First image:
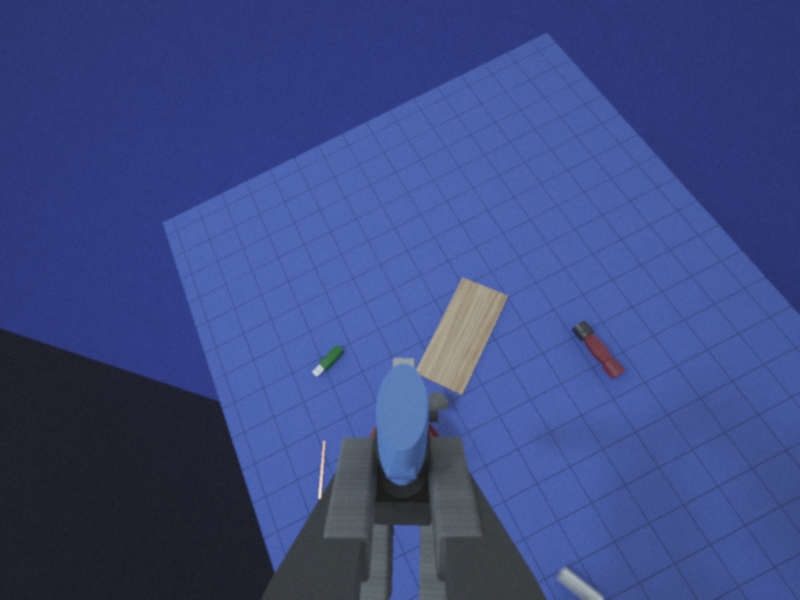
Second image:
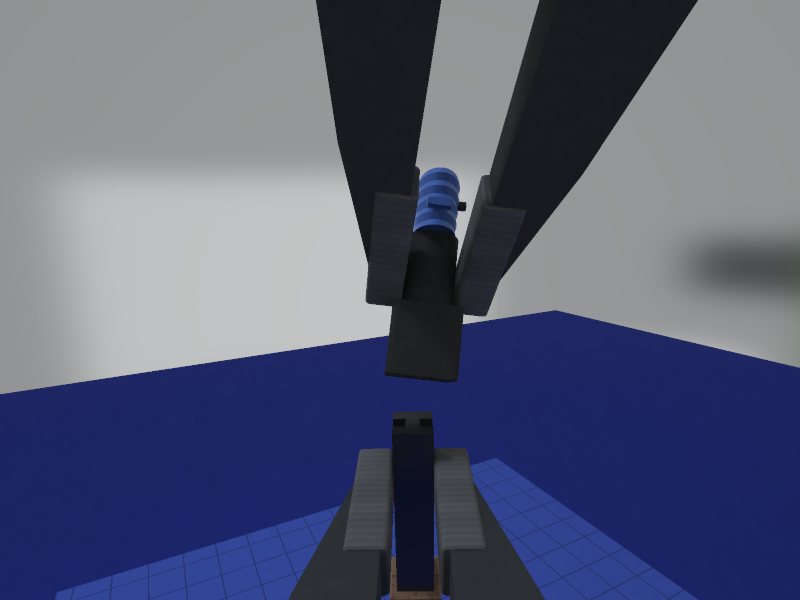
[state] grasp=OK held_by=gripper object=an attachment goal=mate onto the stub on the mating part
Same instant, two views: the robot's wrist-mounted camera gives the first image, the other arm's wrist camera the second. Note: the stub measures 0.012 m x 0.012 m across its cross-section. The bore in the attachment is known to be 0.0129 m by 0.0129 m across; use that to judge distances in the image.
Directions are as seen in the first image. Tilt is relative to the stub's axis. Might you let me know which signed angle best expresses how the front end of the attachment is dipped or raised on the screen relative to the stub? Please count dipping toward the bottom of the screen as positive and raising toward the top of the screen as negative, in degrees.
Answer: +29.4°
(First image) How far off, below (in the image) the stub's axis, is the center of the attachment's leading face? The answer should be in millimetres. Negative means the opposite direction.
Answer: -3.3
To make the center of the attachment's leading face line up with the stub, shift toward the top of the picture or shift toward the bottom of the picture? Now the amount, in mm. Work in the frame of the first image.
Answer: Down, 3.3 mm
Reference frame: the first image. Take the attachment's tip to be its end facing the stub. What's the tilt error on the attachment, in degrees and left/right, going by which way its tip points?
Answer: 7.4° left
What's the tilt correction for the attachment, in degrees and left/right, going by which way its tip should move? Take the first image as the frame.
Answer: 7.4° right
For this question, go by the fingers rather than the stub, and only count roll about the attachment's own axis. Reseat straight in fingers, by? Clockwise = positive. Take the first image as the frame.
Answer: -1.7°
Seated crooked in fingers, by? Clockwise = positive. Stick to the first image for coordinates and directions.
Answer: +1.7°
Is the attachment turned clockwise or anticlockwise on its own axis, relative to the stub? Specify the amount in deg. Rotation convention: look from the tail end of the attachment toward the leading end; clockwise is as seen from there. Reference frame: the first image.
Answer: Anticlockwise, 1.9 deg
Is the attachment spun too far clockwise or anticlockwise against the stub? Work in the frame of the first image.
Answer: anticlockwise
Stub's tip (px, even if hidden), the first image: [401, 498]
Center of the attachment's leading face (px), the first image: [402, 494]
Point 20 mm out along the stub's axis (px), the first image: [392, 508]
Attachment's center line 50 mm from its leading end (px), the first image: [402, 425]
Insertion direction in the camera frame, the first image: [0.15, 0.22, 0.96]
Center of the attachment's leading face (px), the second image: [418, 378]
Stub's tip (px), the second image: [412, 422]
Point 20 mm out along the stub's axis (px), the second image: [411, 361]
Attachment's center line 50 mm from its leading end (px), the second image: [434, 218]
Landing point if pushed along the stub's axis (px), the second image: [419, 416]
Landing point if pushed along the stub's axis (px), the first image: [407, 489]
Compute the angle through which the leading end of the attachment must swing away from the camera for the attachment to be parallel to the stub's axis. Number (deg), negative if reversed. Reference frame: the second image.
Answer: 29.9
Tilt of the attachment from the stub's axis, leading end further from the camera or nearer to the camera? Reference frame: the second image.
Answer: Nearer
